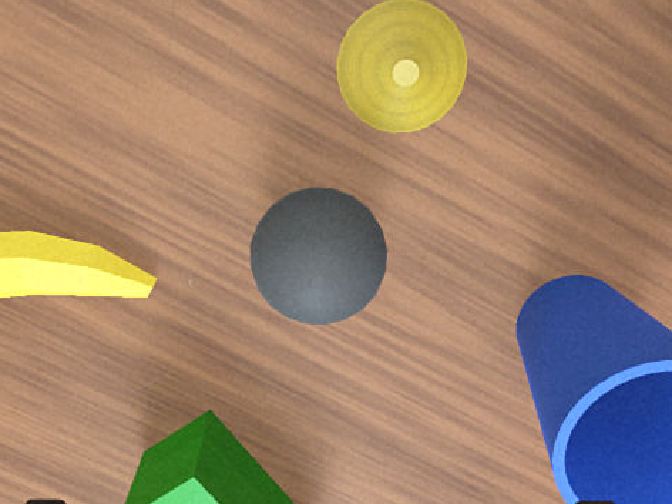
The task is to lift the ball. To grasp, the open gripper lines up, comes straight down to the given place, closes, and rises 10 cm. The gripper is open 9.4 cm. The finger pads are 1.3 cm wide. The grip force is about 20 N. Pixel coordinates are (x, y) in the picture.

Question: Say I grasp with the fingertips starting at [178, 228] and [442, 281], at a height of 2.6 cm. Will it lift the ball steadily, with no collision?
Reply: Yes
